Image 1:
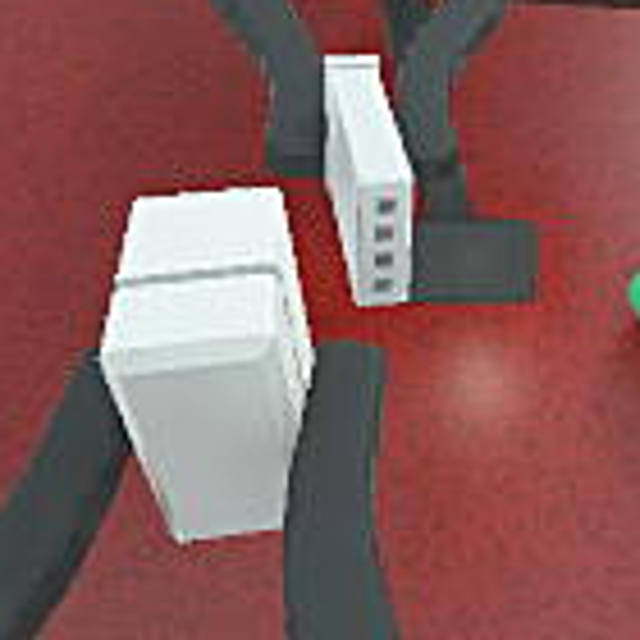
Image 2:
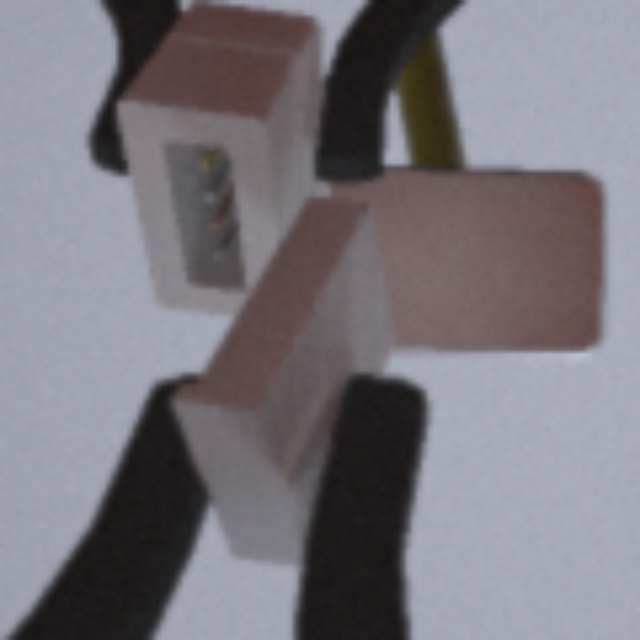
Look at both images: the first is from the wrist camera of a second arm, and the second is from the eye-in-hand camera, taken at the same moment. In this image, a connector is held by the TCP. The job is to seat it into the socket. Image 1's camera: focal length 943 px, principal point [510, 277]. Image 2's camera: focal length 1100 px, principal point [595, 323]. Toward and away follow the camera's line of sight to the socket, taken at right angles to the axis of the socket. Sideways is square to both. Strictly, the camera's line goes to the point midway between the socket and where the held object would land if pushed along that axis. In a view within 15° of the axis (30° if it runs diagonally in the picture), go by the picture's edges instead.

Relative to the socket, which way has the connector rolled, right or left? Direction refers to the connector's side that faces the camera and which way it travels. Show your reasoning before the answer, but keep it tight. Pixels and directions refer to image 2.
Across its leading end, its midline runs from [323, 270] to [385, 277]
Matched to the socket, that would run from [323, 267] to [385, 280]
So it's rolled about 7° left
Answer: left
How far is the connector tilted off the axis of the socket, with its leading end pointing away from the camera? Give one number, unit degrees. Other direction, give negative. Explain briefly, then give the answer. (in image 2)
If it were straight, the connector would be seen about 43° from end-on
It's seen about 46° from end-on
Its tail end leans 46 - 43 = 3° away from the camera, so its leading end points toward the camera
Answer: -3
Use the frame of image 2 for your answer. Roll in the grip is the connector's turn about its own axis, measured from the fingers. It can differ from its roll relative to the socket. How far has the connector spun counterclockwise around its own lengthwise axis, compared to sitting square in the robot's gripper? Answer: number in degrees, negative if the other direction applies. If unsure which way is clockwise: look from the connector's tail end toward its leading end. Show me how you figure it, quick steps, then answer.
Across its leading end, its midline runs from [323, 270] to [385, 277]
Square in the fingers, that would run from [323, 270] to [385, 277]
So it's rolled about 0°
Answer: 0
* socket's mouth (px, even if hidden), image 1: [231, 293]
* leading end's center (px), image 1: [384, 247]
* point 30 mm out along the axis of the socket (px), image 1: [243, 150]
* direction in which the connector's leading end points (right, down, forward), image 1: [0.27, 0.65, -0.71]
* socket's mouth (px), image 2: [207, 220]
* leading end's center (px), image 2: [354, 274]
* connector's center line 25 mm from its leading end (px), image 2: [262, 454]
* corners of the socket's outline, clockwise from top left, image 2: [161, 139], [229, 148], [247, 292], [187, 285]
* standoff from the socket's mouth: 7.1 mm
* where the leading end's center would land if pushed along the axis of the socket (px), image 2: [368, 232]
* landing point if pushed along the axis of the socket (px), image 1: [388, 284]
